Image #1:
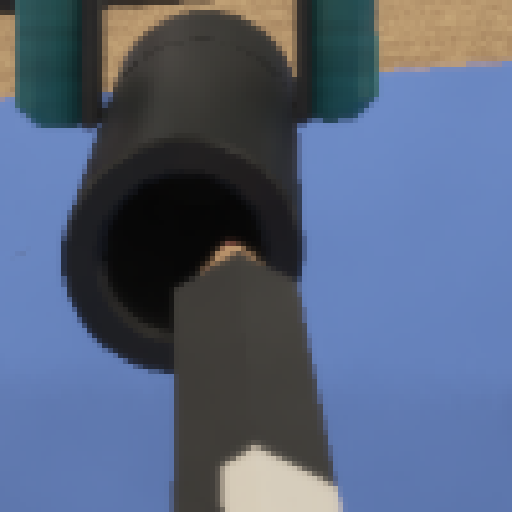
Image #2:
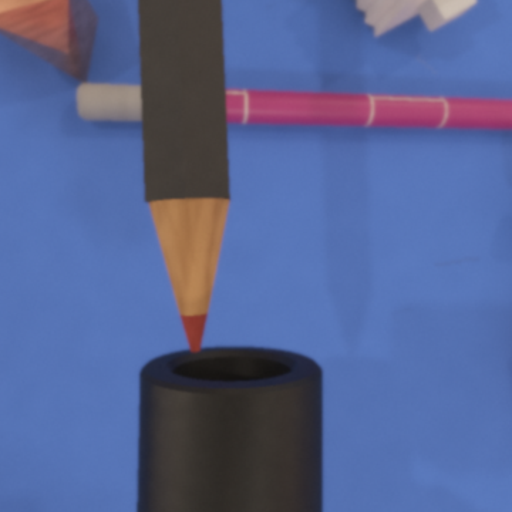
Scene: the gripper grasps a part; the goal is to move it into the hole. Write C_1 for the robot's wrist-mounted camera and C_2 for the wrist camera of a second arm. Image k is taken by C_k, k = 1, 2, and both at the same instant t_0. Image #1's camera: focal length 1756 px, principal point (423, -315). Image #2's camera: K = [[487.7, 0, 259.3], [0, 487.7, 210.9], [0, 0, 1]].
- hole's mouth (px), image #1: (183, 257)
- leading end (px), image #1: (231, 247)
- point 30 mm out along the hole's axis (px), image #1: (157, 437)
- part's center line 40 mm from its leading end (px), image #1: (251, 491)
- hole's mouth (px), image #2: (232, 363)
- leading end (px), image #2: (195, 350)
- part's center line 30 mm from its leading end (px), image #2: (184, 59)
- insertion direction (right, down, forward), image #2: [0.00, 1.00, -0.07]
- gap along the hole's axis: 1.6 mm
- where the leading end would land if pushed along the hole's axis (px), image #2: (195, 366)
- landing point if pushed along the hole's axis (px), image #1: (231, 240)
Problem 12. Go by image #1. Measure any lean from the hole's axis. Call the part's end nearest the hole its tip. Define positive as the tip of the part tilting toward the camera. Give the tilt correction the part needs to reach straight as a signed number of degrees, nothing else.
2
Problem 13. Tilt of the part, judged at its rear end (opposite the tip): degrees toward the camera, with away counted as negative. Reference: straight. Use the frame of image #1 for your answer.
2°
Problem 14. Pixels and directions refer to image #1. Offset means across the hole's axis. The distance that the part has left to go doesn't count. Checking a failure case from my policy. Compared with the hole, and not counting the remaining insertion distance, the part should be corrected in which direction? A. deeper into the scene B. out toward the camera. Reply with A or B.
A
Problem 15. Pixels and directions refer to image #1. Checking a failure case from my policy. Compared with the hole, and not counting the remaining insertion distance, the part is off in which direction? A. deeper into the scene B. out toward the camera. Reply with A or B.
B
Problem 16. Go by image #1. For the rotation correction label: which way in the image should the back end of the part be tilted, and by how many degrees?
Left, 3°
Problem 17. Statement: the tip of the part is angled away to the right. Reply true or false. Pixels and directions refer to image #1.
false
